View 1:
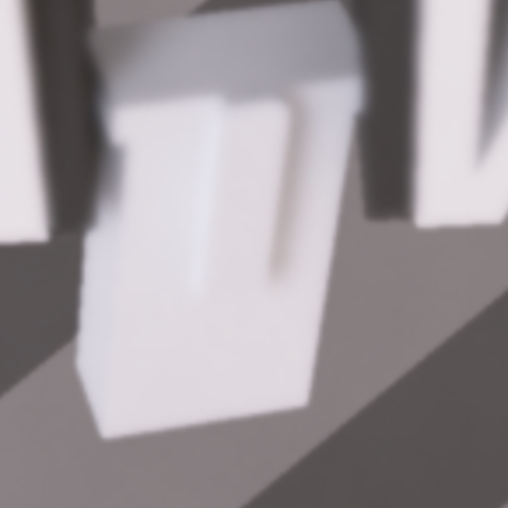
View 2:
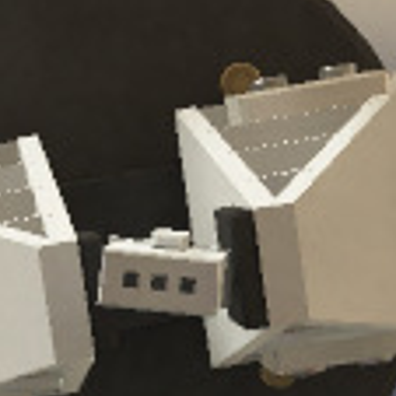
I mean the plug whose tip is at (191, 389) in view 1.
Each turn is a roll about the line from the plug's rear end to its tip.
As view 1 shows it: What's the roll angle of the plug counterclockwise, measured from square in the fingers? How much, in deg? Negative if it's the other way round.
15
